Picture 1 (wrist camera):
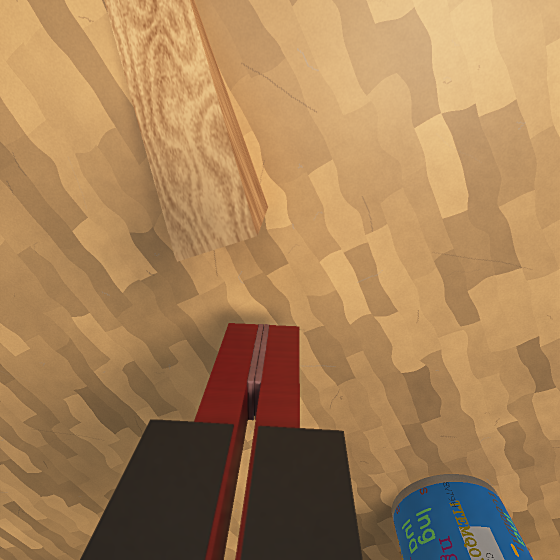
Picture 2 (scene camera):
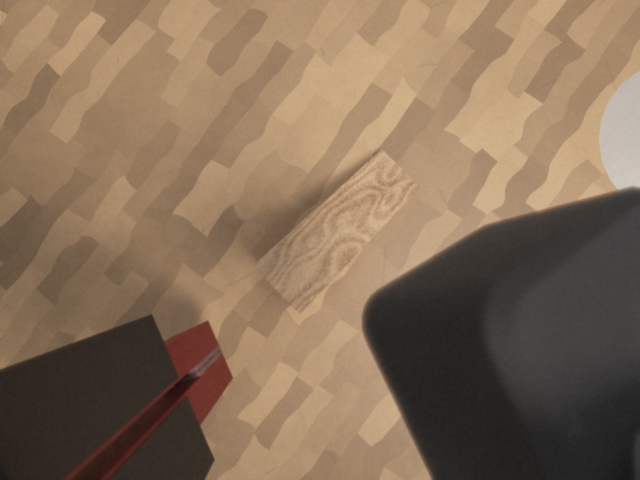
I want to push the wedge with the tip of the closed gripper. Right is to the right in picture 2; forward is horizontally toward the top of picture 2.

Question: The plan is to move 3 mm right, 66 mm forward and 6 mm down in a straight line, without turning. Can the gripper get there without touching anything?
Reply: Yes
